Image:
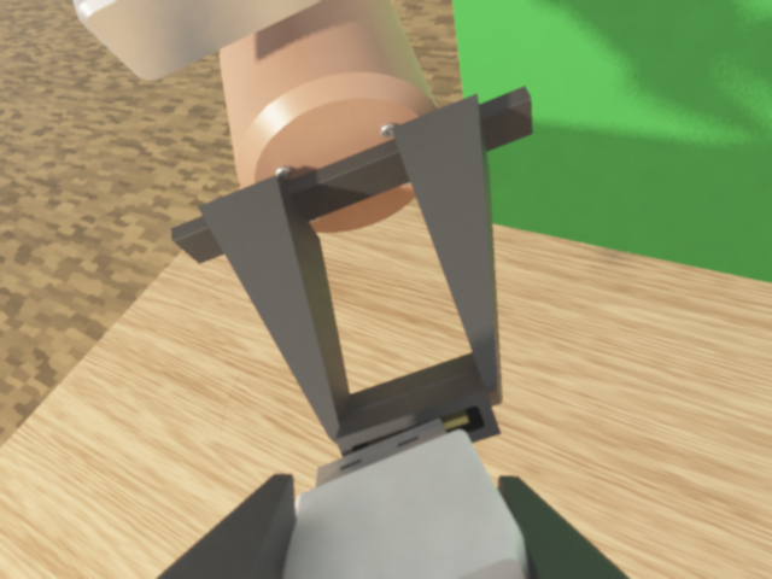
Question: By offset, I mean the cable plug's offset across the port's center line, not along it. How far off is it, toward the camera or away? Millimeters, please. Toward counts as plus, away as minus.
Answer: -3.3 mm
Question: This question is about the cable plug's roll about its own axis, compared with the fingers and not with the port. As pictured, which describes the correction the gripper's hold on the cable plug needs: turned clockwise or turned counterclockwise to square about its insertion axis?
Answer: It needs to be turned clockwise.
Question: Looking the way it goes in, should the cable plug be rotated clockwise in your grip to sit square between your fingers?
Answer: Yes
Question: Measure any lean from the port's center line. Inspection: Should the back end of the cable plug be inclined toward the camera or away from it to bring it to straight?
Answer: The back end should be inclined 3° away from the camera.
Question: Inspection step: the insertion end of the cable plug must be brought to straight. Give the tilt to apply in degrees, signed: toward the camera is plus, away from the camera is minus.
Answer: 3°
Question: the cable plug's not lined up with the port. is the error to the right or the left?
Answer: to the left
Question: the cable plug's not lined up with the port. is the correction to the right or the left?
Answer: to the right
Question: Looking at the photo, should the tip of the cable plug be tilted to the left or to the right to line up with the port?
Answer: To the right.
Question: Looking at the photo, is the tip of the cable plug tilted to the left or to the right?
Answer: To the left.
